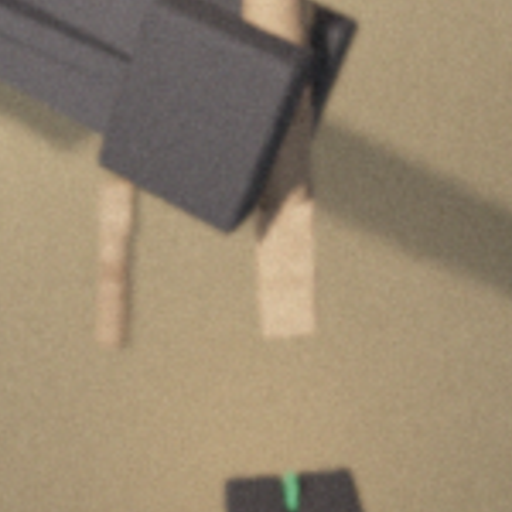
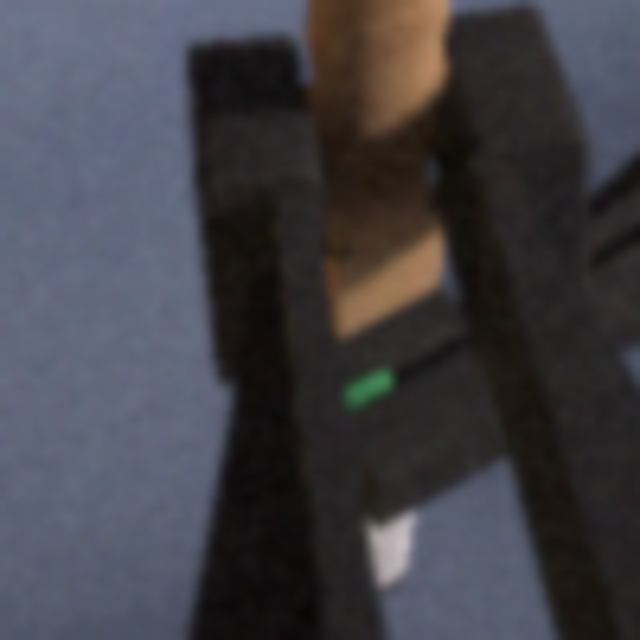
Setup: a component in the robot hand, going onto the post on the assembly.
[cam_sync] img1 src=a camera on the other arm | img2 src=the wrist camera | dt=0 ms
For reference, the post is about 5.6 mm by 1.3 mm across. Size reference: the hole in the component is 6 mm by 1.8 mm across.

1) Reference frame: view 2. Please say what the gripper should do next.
It's lined up and straight, so guide it straight on.

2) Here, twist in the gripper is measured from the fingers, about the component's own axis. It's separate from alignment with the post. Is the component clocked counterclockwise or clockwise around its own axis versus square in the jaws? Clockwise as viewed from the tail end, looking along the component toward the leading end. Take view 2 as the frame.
Counterclockwise
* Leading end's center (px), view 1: [286, 318]
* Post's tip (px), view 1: [291, 482]
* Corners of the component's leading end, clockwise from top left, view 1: [257, 302], [305, 298], [316, 335], [264, 339]
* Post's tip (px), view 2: [366, 386]
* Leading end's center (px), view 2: [369, 287]
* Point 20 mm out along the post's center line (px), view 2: [368, 315]
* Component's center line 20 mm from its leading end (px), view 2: [372, 194]
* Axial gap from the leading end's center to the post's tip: 27 mm
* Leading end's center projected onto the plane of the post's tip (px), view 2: [366, 388]
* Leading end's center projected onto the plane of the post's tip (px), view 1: [289, 482]

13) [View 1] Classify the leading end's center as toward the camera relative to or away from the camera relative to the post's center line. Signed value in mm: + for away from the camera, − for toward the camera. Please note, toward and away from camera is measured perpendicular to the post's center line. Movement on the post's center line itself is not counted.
0
